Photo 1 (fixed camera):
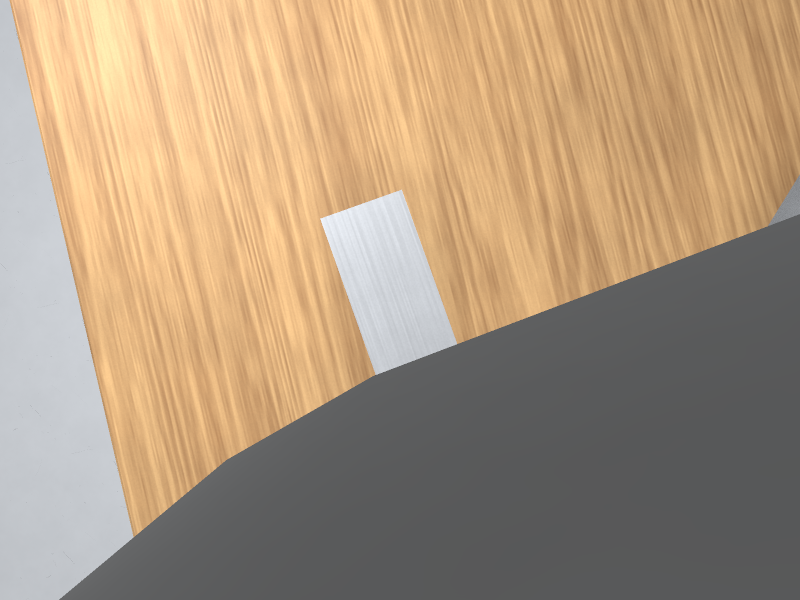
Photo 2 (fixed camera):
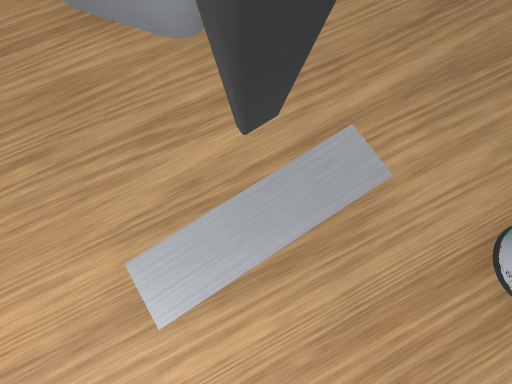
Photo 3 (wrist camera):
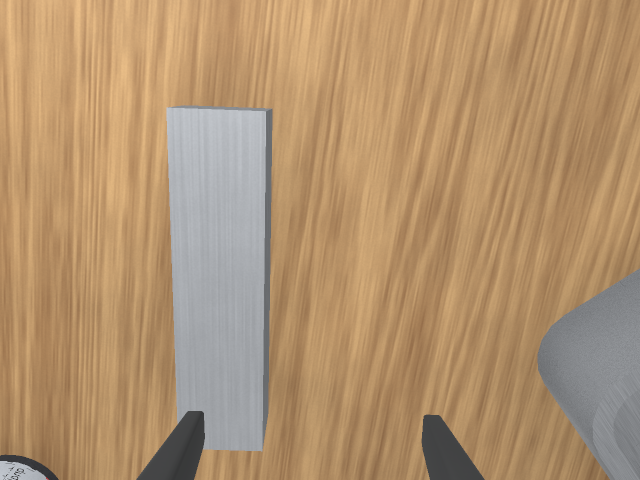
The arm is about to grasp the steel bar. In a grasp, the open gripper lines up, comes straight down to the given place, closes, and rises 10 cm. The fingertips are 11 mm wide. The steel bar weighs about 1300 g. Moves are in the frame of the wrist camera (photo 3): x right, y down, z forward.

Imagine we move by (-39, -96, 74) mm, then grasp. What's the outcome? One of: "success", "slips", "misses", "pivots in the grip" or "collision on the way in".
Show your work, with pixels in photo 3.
Open fingertips: (142, 113) and (284, 116)
Their height above the table: 23 mm
Way in: clear.
The fingers overlap it by 7 mm from their tips.
Width at the pads: 37 mm
Once gripped, the pads press on it head-on.
Weight: about 1300 g
Center of mass: (224, 282), 71 mm horizontally from the middle of where it's gripped
That's more twist than the pads can resist.
Answer: pivots in the grip

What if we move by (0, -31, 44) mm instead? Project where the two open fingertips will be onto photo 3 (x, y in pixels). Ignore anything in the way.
(233, 286) and (399, 289)

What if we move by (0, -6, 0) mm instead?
(204, 403) and (422, 406)

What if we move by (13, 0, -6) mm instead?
(255, 434) and (482, 438)
